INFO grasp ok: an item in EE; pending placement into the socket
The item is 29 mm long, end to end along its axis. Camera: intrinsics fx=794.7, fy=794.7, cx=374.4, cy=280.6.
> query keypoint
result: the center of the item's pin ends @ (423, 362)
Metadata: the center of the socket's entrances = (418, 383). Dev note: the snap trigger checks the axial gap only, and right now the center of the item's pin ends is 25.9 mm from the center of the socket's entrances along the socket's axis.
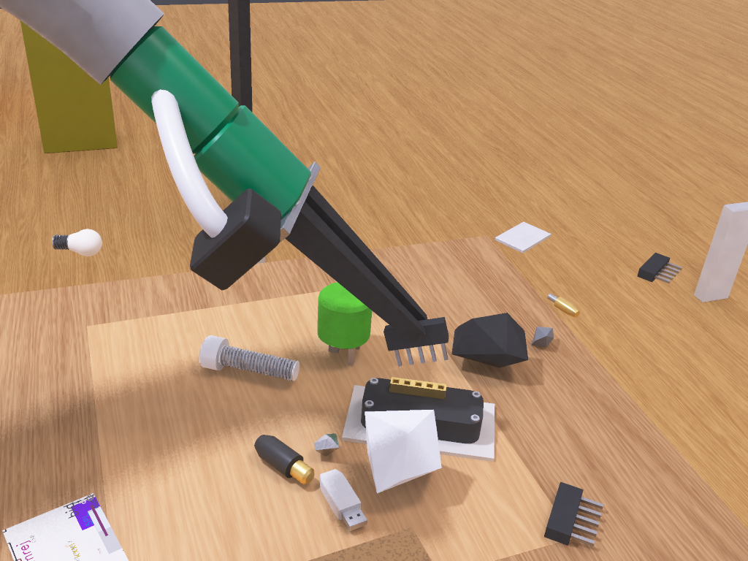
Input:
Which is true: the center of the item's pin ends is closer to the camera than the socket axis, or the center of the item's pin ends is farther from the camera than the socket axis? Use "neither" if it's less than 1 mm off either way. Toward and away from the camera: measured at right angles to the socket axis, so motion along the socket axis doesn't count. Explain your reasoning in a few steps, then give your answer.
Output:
Leading end at (423, 362), socket at (418, 383)
Gap along the axis ≈ 25.9 mm
Pushed straight in, it lands at (419, 391)
Its miss has a component of 7.5 px closer to the camera
Scale that way ≈ 0.93 px/mm
Offset = 7.5 / 0.93 = 8.1 mm
Answer: closer

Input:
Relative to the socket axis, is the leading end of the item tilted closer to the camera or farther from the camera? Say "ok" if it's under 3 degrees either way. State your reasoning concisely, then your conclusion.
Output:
Leading end at (423, 362)
10 mm back along its center line: (420, 349)
If it were straight, that would be at (424, 350)
The difference has a component of 1.4 px farther from the camera
At about 0.91 px/mm, that's 1.4 / 0.91 = 1.5 mm
Its top leans asin(1.5 / 10) = 9° that way, so its leading end points closer to the camera
Answer: closer

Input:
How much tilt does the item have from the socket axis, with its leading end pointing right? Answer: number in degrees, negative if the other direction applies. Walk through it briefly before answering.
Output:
Leading end at (423, 362)
10 mm back along its center line: (420, 349)
If it were straight, that would be at (424, 350)
The difference has a component of 4.6 px left
At about 1.49 px/mm, that's 4.6 / 1.49 = 3.1 mm
Its top leans asin(3.1 / 10) = 18° that way, so its leading end points right
Answer: 18
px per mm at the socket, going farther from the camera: 0.9
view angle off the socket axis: 50 degrees
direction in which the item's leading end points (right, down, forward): [0.23, 0.91, 0.36]
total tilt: 20 degrees
